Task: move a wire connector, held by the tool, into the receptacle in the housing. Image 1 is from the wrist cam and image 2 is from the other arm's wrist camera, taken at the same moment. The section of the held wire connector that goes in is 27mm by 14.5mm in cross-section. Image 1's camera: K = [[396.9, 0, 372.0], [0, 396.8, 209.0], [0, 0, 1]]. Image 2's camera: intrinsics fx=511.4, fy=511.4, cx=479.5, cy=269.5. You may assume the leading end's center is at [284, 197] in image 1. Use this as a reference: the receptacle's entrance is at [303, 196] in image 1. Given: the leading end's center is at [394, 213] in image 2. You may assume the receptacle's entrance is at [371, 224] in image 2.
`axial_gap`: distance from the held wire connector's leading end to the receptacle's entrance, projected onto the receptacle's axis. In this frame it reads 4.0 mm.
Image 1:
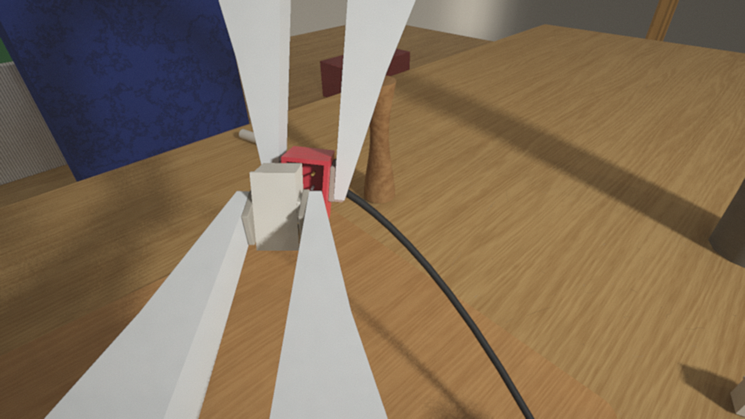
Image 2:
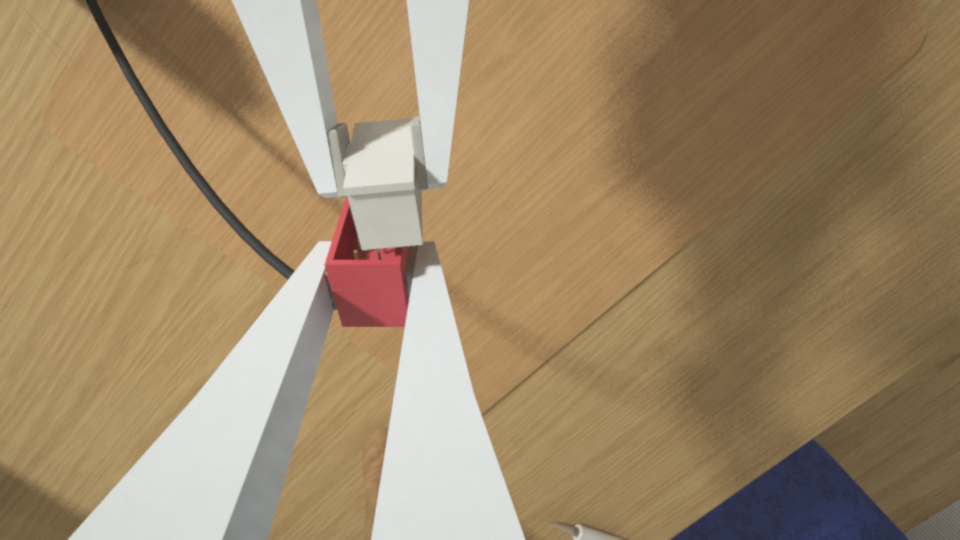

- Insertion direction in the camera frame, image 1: [0.01, -0.32, 0.95]

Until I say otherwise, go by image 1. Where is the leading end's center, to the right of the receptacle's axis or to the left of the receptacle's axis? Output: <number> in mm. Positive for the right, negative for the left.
-6.4
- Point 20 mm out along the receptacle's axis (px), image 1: [293, 213]

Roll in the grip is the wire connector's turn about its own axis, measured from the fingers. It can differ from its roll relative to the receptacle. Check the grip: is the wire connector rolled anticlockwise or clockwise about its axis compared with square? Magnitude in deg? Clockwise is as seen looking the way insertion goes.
0.0°
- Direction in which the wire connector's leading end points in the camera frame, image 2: [0.04, 0.72, 0.70]
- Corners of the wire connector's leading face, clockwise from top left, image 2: [369, 186], [421, 181], [422, 245], [362, 250]

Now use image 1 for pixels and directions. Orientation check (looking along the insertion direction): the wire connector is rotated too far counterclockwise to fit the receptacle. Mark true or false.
True
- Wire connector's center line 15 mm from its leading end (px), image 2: [384, 163]

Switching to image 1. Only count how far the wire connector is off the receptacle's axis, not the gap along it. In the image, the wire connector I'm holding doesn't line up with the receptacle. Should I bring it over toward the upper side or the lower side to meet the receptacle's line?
lower

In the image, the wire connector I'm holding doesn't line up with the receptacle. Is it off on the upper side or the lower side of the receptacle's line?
upper
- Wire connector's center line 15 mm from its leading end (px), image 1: [277, 209]
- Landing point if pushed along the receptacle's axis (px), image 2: [395, 225]

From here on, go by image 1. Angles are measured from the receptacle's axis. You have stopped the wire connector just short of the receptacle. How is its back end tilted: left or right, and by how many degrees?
Right, 2.4°

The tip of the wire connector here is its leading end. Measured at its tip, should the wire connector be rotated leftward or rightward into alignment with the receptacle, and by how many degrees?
Rightward, 2.4°
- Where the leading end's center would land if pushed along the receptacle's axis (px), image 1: [287, 194]
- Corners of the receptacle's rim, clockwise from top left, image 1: [285, 161], [324, 165], [319, 230], [283, 226]
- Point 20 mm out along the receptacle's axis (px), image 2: [359, 158]
